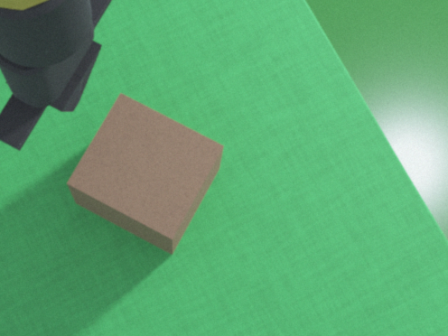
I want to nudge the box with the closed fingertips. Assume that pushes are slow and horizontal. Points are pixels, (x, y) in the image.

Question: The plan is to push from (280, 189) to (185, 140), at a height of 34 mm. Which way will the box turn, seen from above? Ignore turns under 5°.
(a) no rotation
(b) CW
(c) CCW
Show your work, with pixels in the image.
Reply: In the image, it goes mostly left.
The center of mass is at (147, 175).
The push's line passes above the center of mass.
Pushing left, above the center of mass, turns it counterclockwise.
Answer: c
